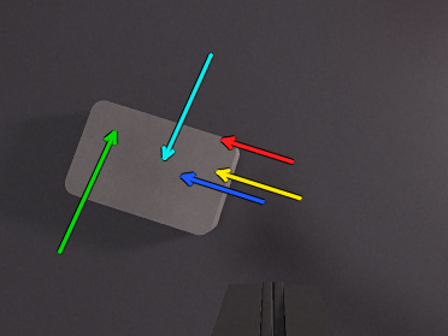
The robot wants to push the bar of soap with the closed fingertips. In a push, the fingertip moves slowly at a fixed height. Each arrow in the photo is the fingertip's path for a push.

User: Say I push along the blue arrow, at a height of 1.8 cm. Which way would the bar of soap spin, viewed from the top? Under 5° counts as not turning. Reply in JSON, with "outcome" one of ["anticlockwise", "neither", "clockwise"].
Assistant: {"outcome": "neither"}
